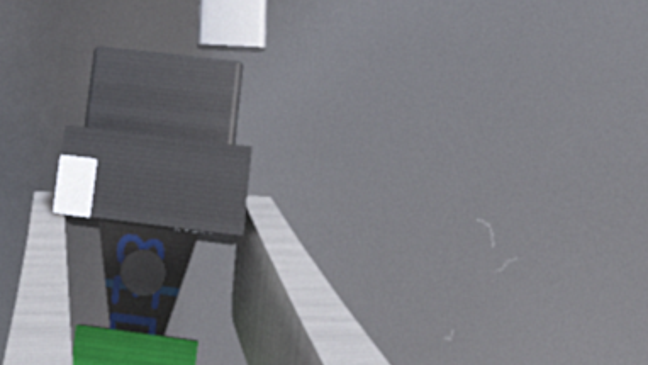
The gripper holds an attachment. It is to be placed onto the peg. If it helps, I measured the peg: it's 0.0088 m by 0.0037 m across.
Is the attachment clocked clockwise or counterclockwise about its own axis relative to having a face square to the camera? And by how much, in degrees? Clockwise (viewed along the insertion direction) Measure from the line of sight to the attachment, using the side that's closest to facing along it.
Counterclockwise, 2°
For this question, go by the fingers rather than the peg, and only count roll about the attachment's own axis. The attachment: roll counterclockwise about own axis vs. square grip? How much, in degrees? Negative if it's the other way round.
7
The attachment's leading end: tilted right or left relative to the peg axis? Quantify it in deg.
Right, 4°
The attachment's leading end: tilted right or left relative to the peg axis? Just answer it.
Right
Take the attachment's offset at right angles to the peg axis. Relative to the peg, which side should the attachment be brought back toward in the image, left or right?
Right
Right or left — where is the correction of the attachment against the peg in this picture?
Right
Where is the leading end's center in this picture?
(168, 64)
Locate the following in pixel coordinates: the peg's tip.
(230, 48)
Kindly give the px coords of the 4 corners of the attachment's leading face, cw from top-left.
(93, 45), (244, 61), (238, 82), (100, 67)
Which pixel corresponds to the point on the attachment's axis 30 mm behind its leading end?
(141, 295)
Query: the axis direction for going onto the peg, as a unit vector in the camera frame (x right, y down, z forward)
[0.07, -0.98, 0.19]
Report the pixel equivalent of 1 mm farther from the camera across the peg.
1.8
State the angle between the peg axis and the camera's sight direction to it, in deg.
77°
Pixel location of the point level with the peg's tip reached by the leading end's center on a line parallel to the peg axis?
(169, 44)
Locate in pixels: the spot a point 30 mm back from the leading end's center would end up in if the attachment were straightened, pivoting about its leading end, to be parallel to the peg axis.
(157, 297)
